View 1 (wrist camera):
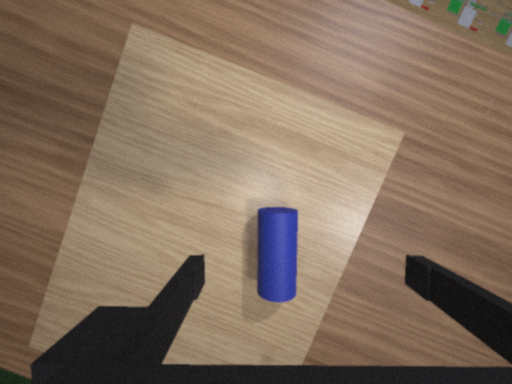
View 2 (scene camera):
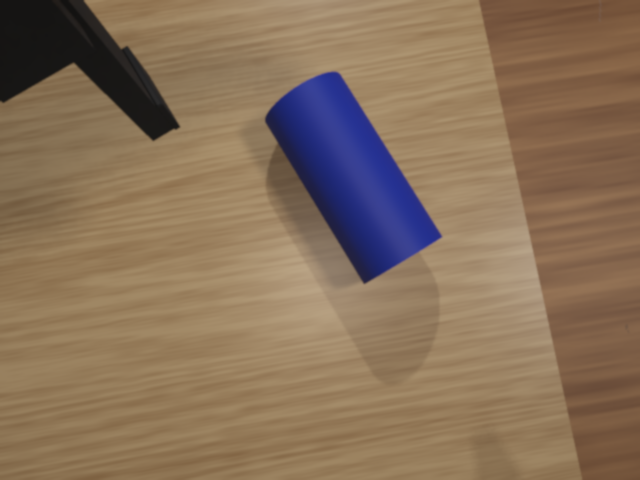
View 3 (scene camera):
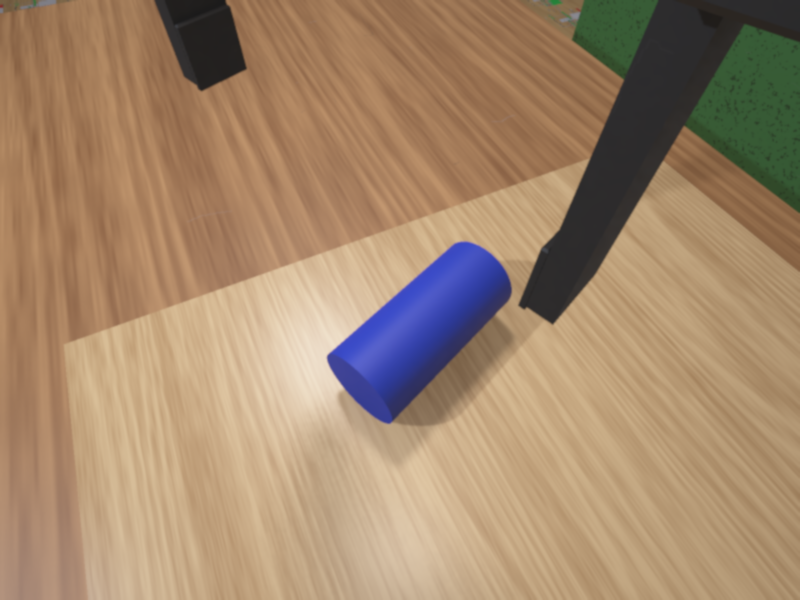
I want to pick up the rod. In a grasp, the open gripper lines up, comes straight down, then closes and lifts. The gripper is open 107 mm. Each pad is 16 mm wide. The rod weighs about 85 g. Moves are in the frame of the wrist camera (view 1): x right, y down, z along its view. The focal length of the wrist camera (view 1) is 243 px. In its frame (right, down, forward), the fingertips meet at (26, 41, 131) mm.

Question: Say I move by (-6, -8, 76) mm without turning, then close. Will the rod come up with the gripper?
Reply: No.

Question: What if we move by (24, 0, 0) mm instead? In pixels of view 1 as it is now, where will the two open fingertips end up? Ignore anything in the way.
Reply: (249, 268) and (449, 268)

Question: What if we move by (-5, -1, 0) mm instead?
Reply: (196, 267) and (396, 267)

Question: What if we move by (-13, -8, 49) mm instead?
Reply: (200, 236) and (346, 236)

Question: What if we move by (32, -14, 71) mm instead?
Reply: (261, 225) and (390, 224)

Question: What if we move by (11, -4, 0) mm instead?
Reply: (224, 261) and (424, 261)

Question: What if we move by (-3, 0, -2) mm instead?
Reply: (199, 270) and (401, 270)

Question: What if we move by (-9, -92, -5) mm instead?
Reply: (185, 95) and (392, 93)

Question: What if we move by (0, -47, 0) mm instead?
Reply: (205, 180) and (404, 180)
